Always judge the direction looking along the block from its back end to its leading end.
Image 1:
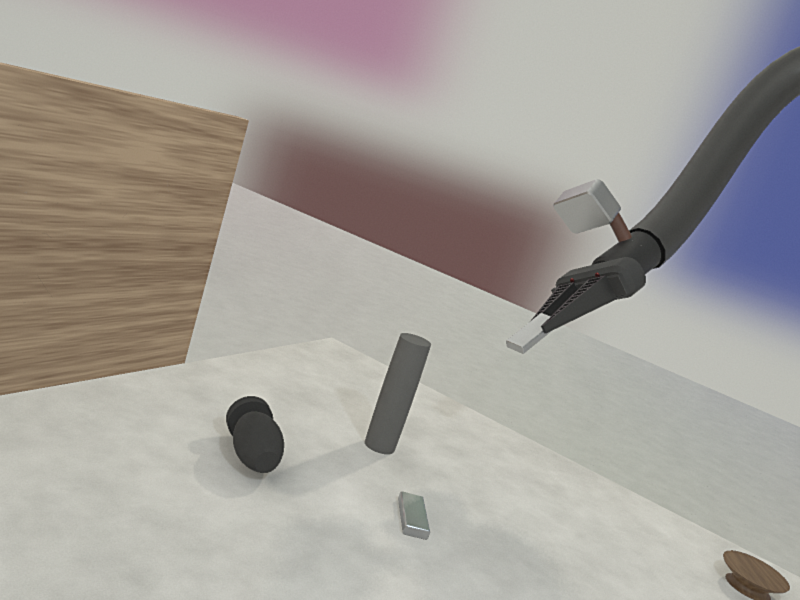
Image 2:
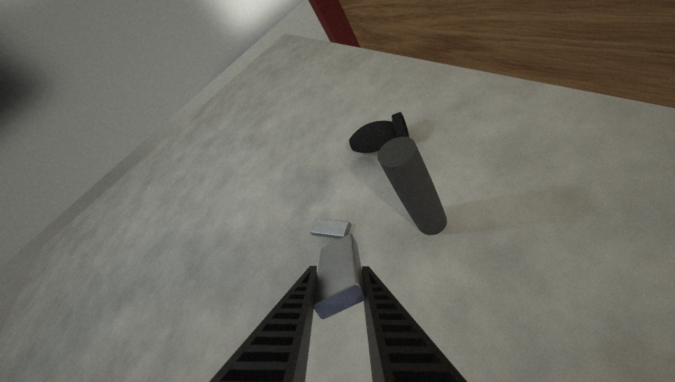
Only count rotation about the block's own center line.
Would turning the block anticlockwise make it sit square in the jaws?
No
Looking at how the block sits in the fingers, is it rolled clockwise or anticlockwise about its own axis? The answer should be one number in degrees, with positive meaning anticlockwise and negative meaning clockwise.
28
